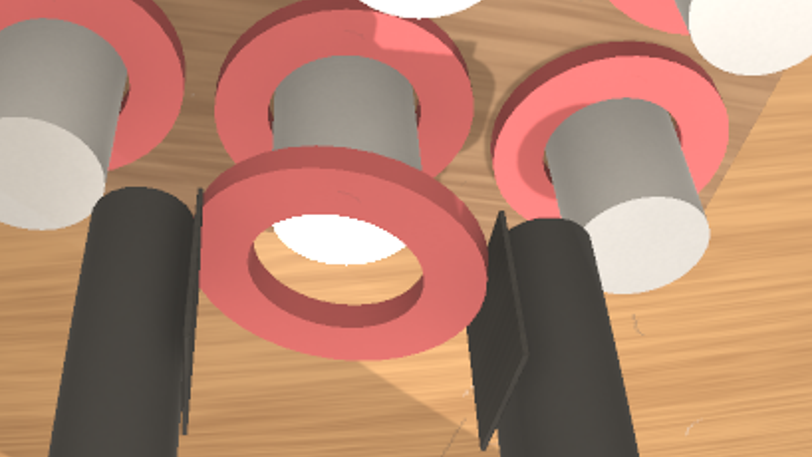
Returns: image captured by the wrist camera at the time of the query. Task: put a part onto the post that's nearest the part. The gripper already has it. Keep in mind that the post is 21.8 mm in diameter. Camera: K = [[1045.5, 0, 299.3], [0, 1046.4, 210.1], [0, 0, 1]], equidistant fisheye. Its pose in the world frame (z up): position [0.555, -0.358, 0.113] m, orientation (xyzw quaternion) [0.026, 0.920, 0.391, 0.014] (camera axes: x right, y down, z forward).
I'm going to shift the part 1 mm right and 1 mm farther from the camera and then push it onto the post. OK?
No. Swing the part's back end 9.4° right, pivoting on its leading end. Then make that move, and guide it straight on.
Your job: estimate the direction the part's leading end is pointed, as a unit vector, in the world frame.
[-0.16, -0.03, -0.99]
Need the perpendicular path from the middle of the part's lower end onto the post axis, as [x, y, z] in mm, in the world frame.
[-1.4, 0.7, 0.0]
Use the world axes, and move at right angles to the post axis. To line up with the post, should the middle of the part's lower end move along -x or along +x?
-x
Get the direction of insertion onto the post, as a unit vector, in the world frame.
[0.00, 0.00, -1.00]
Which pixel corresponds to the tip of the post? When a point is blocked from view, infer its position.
(348, 213)
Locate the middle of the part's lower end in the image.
(339, 251)
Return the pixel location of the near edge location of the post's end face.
(346, 156)
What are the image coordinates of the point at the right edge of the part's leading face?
(487, 264)
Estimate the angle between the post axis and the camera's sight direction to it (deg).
46.3°
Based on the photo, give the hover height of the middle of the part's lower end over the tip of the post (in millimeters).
8 mm
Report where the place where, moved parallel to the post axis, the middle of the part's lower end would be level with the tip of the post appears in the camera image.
(338, 210)
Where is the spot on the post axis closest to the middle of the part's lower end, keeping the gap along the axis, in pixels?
(349, 254)
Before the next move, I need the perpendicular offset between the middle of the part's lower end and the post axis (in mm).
2 mm
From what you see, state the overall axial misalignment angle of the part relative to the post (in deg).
9.5°
